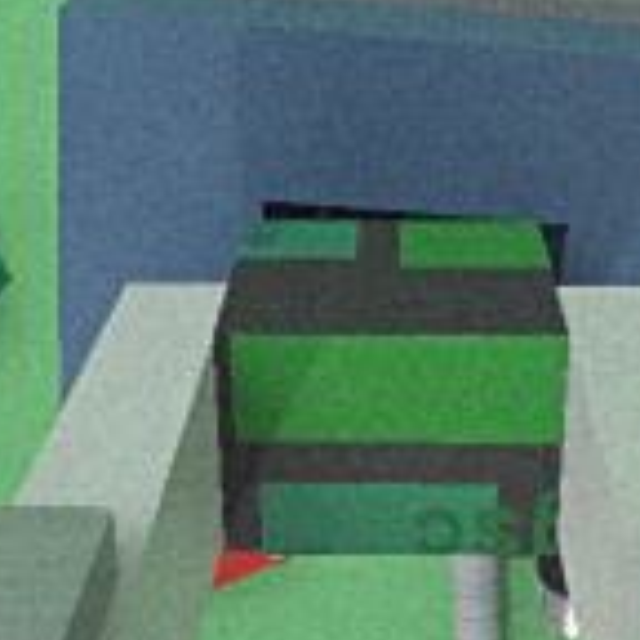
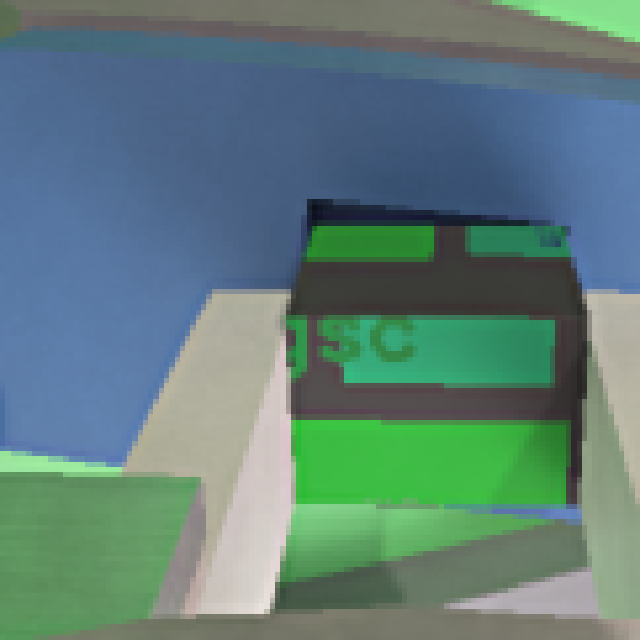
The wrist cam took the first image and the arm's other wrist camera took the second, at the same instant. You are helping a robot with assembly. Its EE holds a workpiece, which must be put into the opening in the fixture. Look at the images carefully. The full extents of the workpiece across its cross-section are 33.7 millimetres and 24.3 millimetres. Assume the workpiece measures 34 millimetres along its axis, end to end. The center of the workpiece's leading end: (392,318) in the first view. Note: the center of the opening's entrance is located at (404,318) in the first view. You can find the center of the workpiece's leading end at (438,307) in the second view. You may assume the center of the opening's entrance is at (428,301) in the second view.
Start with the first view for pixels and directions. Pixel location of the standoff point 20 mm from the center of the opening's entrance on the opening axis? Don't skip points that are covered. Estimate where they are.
(414,389)
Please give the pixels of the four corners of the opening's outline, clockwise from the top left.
(262,200), (569,224), (536,427), (249,407)
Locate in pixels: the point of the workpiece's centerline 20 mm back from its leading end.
(391,389)
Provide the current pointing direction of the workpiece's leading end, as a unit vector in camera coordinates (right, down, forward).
[0.03, -0.41, 0.91]
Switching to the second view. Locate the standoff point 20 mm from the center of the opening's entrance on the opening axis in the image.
(418,357)
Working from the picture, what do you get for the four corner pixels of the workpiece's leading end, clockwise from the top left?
(315,224), (562,225), (555,386), (321,384)
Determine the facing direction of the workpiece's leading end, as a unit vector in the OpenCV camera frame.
[0.03, -0.41, 0.91]
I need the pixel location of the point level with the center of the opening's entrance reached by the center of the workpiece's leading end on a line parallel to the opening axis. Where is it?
(439,304)
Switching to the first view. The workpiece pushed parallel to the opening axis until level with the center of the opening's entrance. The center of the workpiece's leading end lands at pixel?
(391,315)
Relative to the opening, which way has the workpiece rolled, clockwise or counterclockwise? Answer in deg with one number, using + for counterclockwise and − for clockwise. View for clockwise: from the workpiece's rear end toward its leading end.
+5.5
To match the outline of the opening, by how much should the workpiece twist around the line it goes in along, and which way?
Clockwise, 5.5°.
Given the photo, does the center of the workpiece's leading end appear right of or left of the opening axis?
Left
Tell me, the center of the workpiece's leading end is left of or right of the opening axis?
Left
